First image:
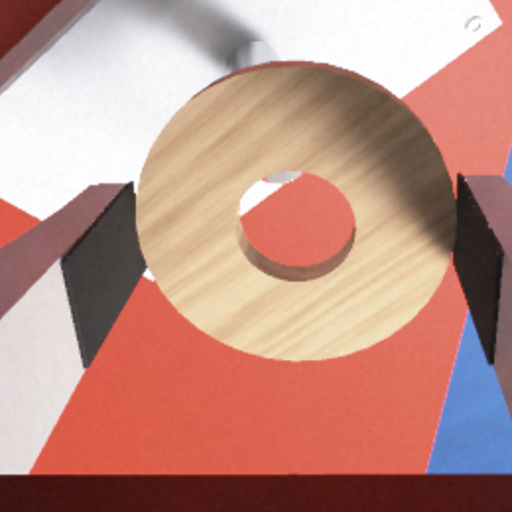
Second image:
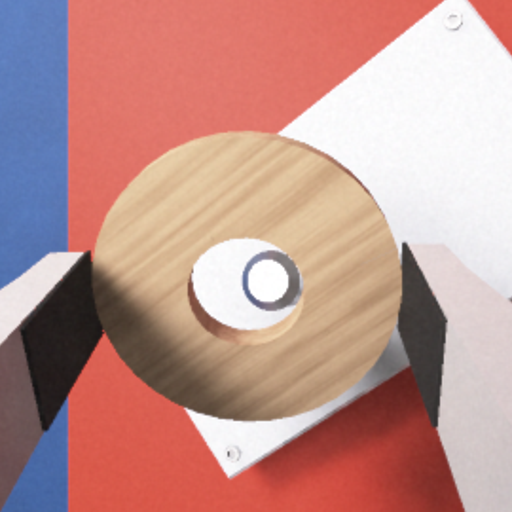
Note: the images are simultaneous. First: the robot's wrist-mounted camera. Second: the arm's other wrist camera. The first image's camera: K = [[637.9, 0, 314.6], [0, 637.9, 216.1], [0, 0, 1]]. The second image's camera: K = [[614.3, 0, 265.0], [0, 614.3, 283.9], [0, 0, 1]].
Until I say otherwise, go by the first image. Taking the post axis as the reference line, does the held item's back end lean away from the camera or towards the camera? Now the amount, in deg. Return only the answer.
towards, 24 degrees

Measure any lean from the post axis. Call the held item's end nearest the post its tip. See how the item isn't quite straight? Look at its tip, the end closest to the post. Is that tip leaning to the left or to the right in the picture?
Right

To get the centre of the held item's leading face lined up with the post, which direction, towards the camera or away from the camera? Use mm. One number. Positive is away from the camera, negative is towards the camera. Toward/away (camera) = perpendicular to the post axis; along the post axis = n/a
-0.5
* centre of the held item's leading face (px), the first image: (297,214)
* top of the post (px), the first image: (283,166)
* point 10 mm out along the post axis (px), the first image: (294,203)
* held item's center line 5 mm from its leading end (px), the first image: (295,226)
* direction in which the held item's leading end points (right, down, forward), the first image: [0.03, -0.40, 0.92]
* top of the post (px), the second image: (267,281)
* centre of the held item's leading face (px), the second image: (248,280)
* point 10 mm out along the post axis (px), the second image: (252,282)
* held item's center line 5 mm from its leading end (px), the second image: (246,291)
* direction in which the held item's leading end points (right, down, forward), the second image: [0.03, -0.40, 0.92]
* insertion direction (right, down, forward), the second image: [0.28, -0.03, 0.96]
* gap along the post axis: 12.1 mm
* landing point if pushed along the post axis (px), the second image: (267,278)
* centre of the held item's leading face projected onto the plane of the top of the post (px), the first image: (283,168)
